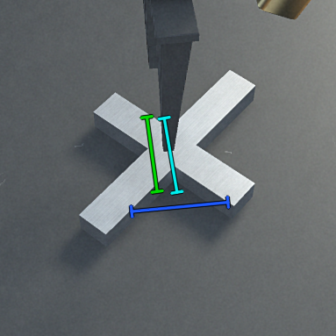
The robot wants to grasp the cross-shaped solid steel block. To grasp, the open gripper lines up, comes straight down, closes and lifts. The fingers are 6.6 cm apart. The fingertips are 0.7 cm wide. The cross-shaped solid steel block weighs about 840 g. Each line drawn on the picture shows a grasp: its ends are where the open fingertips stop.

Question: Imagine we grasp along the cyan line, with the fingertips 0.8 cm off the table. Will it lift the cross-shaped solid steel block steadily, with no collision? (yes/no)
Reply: yes
